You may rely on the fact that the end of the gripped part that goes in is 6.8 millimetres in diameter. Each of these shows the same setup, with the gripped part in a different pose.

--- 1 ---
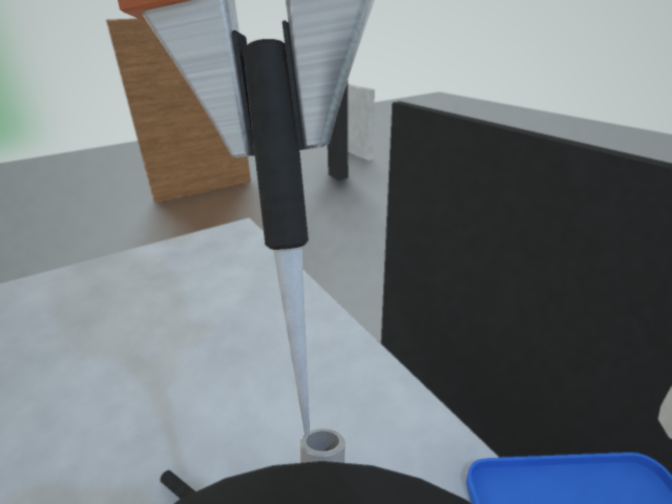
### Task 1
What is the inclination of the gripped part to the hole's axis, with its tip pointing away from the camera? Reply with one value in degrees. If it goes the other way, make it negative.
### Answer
-1
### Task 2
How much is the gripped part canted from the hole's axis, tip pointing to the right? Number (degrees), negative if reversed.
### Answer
5
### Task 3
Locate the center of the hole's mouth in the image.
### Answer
(322, 440)
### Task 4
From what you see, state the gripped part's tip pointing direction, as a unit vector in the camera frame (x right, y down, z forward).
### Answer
[0.09, 0.98, 0.15]

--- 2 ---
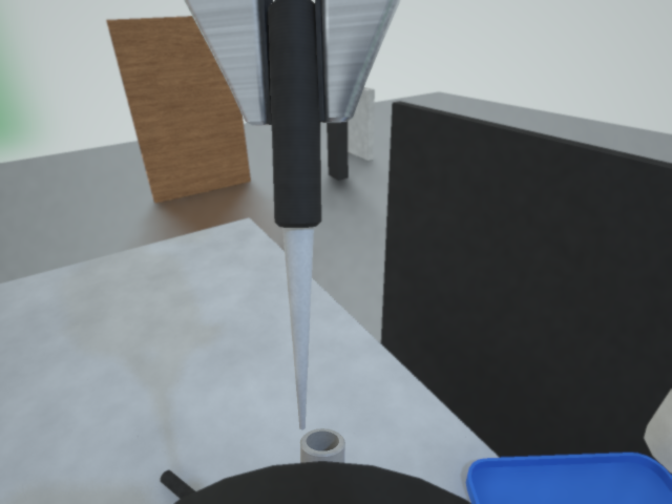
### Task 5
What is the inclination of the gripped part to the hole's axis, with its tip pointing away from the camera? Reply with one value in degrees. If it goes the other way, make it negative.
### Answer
-1
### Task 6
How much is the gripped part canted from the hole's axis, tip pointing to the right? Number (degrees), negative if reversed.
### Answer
1
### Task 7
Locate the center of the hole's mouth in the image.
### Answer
(322, 440)
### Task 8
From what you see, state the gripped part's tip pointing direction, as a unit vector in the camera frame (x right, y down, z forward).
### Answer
[0.01, 0.99, 0.16]

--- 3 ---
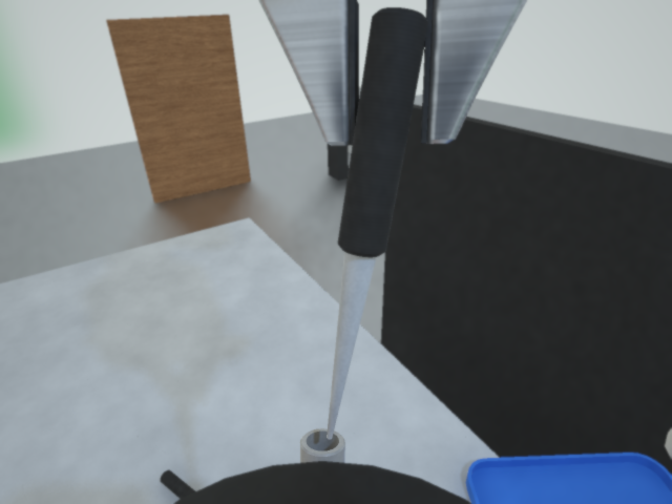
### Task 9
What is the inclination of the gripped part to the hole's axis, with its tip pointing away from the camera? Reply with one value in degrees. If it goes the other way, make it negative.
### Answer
7
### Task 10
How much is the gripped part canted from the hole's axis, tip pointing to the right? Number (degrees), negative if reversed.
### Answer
-8
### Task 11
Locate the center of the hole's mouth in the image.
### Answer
(322, 440)
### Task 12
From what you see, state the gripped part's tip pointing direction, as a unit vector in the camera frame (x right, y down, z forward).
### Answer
[-0.13, 0.95, 0.29]

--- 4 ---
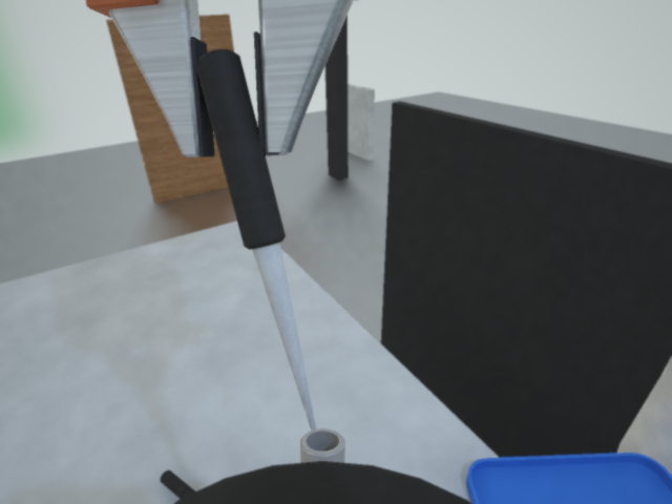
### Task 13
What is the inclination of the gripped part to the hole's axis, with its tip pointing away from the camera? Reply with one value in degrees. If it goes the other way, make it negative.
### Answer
-4
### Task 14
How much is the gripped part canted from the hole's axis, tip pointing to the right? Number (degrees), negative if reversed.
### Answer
14
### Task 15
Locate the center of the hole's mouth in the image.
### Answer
(322, 440)
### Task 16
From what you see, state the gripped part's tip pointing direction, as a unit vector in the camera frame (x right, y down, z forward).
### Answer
[0.24, 0.97, 0.10]

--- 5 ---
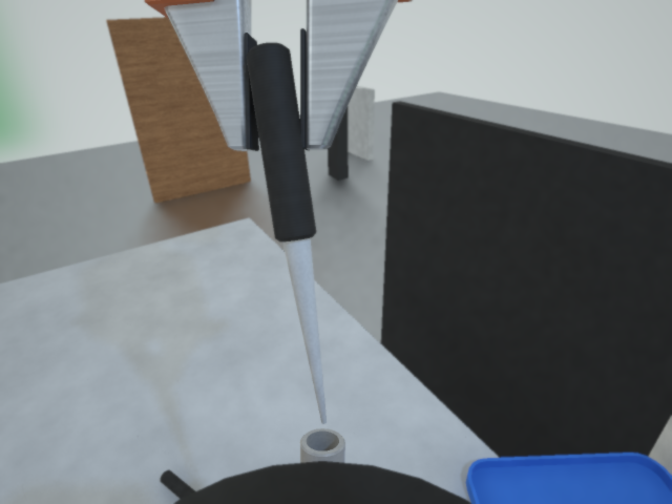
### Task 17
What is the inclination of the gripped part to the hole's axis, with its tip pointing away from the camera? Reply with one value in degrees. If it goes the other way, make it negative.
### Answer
-3
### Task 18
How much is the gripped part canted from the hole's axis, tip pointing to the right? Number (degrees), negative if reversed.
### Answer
8
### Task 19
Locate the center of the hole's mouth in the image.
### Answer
(322, 440)
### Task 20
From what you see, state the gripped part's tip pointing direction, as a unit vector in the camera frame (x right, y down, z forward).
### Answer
[0.14, 0.98, 0.11]

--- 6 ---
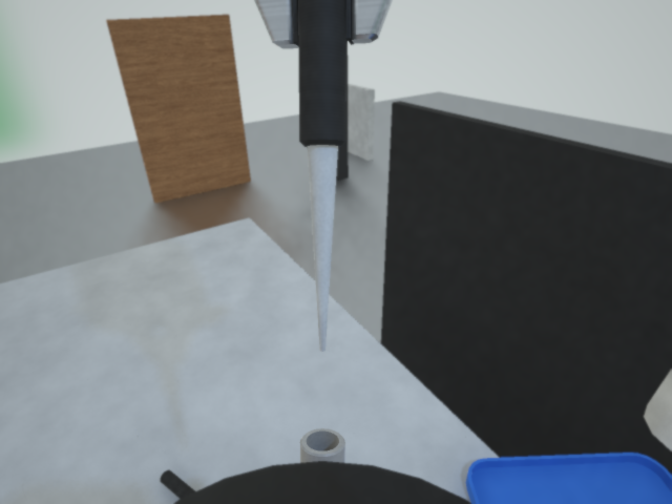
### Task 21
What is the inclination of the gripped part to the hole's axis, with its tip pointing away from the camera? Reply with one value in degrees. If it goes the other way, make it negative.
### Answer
0
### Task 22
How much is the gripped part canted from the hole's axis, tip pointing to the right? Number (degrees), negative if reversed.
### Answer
0
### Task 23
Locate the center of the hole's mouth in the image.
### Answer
(322, 440)
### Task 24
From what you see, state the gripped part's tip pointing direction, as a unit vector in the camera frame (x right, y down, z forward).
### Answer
[0.00, 0.99, 0.17]

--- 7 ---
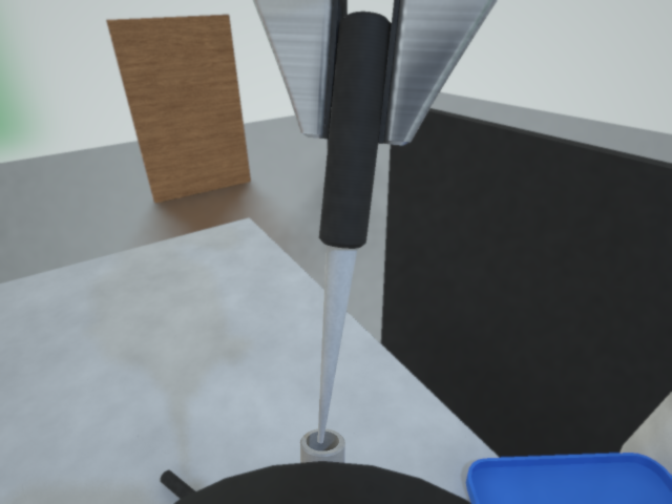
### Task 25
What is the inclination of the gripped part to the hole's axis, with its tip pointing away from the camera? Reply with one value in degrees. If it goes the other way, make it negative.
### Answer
2
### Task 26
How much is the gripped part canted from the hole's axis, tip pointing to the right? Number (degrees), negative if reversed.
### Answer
-6
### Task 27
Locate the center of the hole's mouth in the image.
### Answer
(322, 440)
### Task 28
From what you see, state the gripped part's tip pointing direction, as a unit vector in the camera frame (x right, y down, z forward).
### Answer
[-0.10, 0.98, 0.20]

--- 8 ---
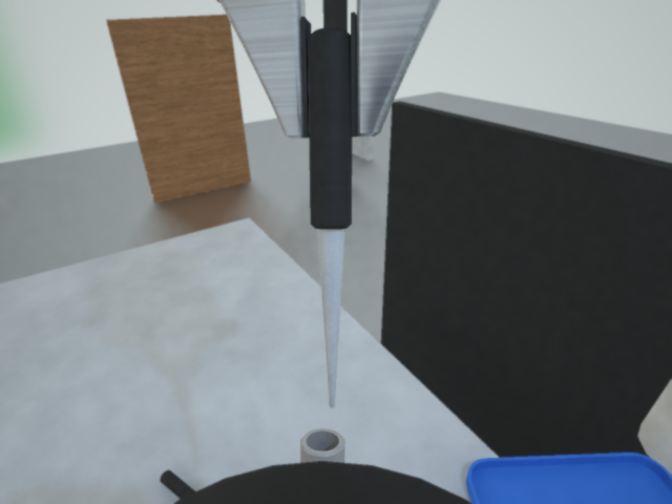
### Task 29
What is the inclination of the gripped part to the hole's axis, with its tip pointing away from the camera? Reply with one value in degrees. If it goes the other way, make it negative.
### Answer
0
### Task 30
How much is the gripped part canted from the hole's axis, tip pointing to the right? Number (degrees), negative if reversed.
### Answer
1
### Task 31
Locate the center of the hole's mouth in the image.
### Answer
(322, 440)
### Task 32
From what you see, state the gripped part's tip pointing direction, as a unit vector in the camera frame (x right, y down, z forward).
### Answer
[0.01, 0.99, 0.17]
